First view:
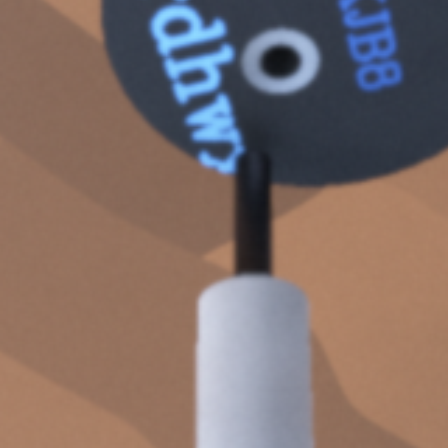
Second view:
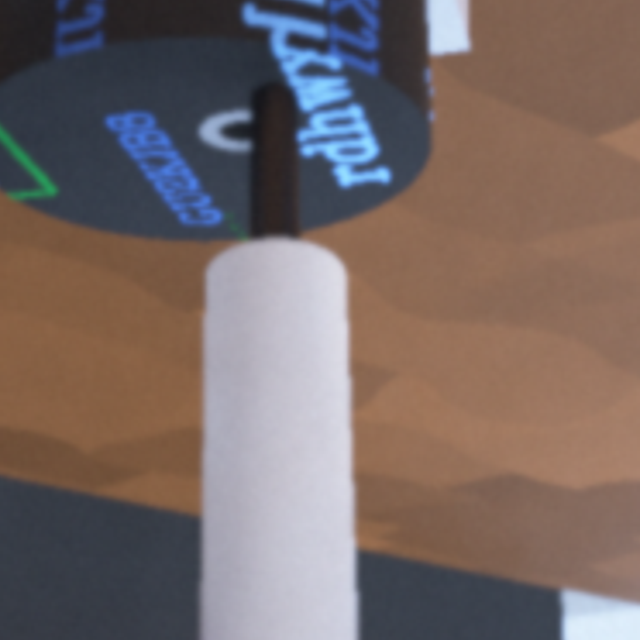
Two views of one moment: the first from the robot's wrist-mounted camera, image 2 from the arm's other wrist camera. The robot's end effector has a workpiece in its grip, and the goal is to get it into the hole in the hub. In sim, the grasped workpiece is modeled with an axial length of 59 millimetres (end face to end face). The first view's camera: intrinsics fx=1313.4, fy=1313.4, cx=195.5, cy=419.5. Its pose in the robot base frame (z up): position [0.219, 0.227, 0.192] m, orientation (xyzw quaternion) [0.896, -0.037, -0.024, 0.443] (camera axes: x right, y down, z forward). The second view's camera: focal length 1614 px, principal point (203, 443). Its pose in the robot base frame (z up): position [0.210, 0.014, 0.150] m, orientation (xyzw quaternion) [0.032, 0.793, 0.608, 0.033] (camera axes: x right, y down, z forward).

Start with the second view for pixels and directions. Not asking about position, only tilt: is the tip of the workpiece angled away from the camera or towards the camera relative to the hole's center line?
Away
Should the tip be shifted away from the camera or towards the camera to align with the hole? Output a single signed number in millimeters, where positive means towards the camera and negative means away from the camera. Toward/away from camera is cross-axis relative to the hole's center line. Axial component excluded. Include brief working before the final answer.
The second view: tip at (273, 92), hole at (241, 131)
The first view: tip at (252, 156), hole at (280, 61)
Let g be the gap along the axis, d the offset away from the second view's camera, and s the offset to the right in the second view
s ≈ 2.7 mm
In the second view it looks -3.2 mm out along the axis: 0.9 g + 0.44 d = -3.2
In the first view it looks 9.4 mm out along the axis: 0.61 g - 0.79 d - 0.05 s = 9.4
Solving: g = 1.7 mm, d = -10.8 mm
Answer: -10.8
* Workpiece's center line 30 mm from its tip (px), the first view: (254, 414)
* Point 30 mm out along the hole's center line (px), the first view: (290, 285)
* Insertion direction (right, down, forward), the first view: [0.01, -0.79, 0.61]
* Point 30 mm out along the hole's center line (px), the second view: (239, 455)
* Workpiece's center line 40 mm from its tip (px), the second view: (277, 539)
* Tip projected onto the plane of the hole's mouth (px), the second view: (273, 73)
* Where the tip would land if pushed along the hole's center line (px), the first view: (252, 145)
